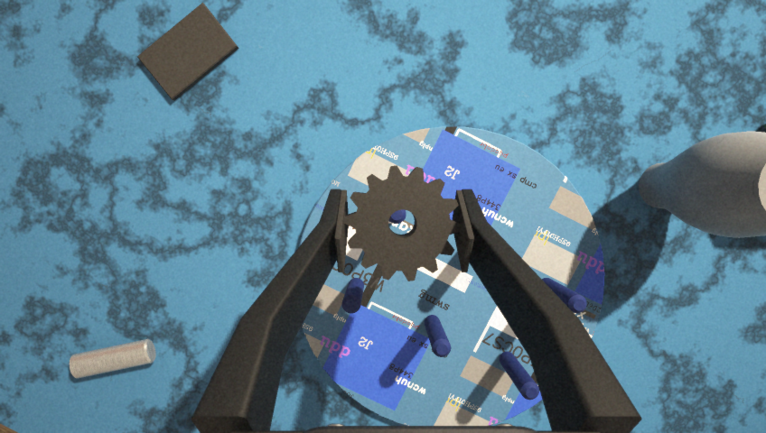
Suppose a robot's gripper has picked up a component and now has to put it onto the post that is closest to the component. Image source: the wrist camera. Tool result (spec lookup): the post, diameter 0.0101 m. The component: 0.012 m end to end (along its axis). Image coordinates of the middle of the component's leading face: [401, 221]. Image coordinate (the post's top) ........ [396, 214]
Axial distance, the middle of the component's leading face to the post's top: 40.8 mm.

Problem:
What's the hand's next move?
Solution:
It's lined up and straight, so slide it straight on.
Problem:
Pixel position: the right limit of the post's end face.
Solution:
[402, 214]
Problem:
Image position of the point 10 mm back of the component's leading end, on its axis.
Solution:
[402, 223]
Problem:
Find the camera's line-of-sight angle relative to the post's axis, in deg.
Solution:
4.5°
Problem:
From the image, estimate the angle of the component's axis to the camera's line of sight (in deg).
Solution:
5.6°
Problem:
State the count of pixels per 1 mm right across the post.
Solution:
1.9
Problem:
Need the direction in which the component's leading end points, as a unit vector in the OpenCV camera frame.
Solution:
[0.00, -0.07, 1.00]
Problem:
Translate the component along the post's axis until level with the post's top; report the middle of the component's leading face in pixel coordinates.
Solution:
[397, 214]
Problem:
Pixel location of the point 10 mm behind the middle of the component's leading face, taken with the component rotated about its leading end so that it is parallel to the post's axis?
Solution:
[402, 223]
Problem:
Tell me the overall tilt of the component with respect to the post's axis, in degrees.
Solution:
0.2°
